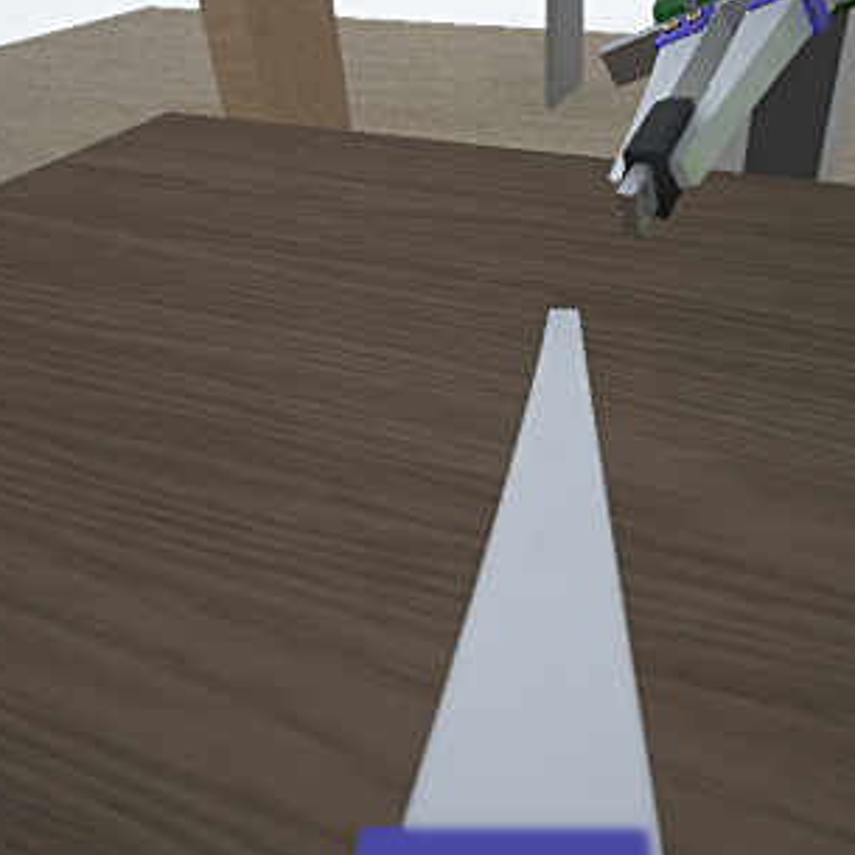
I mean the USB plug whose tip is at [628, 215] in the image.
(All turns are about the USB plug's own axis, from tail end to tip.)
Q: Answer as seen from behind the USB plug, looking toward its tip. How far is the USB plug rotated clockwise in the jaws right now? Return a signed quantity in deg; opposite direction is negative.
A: -19

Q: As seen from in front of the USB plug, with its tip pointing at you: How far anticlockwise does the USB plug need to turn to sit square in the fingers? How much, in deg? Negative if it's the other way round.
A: 19

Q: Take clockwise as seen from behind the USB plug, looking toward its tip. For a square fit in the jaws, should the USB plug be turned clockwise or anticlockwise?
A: Clockwise
